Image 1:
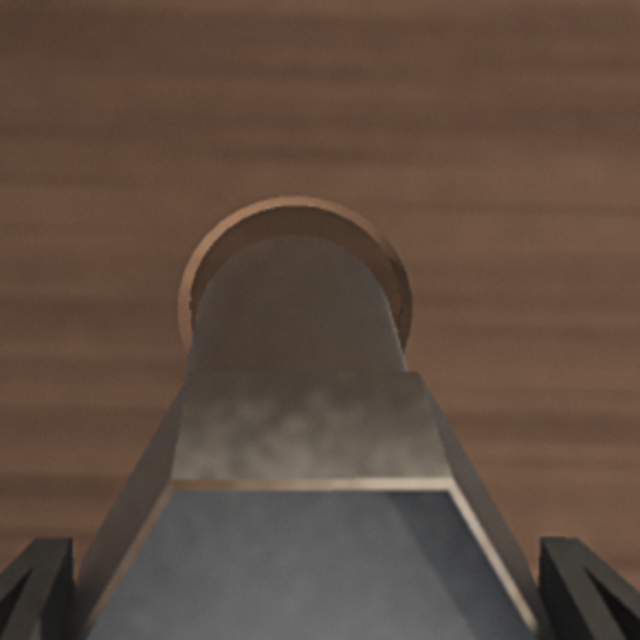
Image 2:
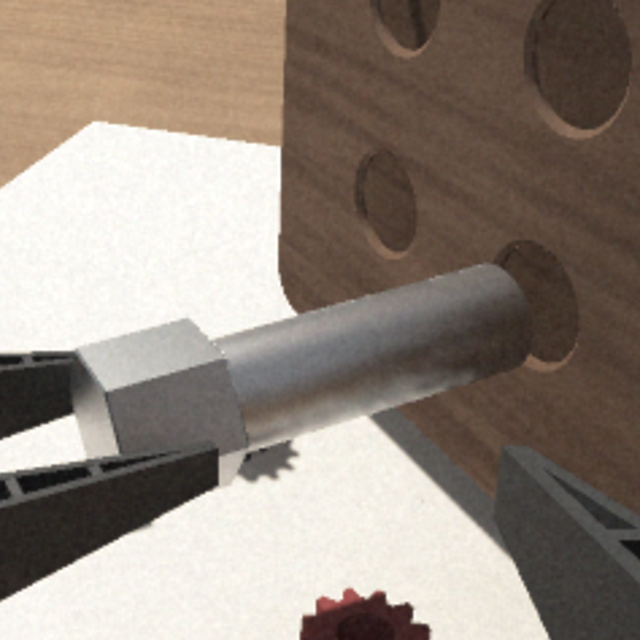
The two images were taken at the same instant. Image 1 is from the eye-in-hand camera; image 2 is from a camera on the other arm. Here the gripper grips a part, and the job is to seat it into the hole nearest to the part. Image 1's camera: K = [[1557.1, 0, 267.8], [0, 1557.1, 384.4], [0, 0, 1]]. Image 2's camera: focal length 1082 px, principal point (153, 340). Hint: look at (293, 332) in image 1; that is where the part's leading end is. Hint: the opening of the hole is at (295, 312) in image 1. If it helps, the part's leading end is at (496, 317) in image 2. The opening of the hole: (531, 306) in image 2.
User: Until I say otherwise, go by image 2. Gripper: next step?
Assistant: It's lined up and straight, so slide it straight in.
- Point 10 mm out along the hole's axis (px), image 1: (296, 335)
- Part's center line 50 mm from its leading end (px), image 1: (300, 481)
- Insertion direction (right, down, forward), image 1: [0.00, -0.32, 0.95]
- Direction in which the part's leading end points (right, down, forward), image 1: [0.00, -0.29, 0.96]
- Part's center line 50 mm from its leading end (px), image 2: (283, 379)
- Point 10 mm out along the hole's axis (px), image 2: (492, 316)
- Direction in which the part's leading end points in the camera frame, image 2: [0.92, -0.25, 0.29]
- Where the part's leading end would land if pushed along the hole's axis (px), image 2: (532, 307)
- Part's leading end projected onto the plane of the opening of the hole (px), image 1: (292, 310)
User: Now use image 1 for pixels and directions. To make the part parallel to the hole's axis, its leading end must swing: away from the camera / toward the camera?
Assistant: Toward
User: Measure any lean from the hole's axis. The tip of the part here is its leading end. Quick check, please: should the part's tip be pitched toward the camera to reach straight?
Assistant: Yes
